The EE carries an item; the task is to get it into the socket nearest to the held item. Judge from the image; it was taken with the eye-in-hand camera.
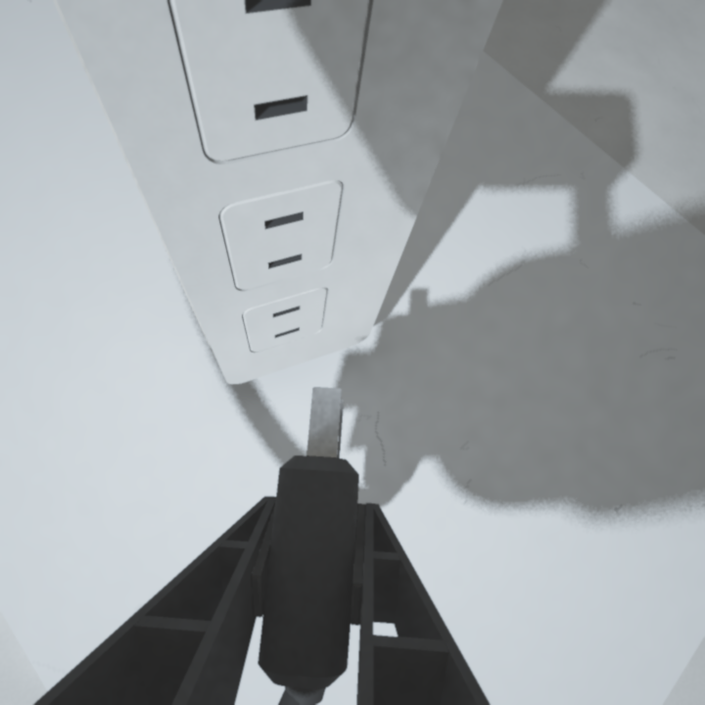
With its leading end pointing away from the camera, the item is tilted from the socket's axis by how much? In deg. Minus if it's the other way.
-1.2
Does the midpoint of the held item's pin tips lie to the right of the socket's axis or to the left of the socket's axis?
right
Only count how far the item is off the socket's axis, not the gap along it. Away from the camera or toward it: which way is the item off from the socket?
toward
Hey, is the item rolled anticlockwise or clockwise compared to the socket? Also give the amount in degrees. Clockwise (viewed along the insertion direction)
9.3 degrees anticlockwise
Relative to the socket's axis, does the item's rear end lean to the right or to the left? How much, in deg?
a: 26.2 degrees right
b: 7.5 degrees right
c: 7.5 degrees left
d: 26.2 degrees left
d
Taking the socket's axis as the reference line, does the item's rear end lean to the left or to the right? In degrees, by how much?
26.2 degrees left
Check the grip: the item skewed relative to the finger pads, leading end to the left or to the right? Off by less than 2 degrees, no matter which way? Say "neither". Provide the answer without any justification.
neither
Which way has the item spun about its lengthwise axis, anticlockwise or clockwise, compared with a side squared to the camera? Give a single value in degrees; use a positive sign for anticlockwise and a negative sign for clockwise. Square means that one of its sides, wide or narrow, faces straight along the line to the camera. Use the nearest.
+4.9
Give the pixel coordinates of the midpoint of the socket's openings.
[286, 322]
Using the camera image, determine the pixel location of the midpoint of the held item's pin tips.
[329, 393]
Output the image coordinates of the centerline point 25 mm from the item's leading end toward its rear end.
[320, 507]
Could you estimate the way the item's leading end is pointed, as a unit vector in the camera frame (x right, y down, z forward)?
[0.07, -0.96, 0.29]
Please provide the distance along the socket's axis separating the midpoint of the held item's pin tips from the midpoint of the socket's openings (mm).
23.7
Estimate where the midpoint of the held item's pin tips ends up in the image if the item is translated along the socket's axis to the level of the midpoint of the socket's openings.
[294, 307]
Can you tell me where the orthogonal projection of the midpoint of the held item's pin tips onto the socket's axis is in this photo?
[319, 404]
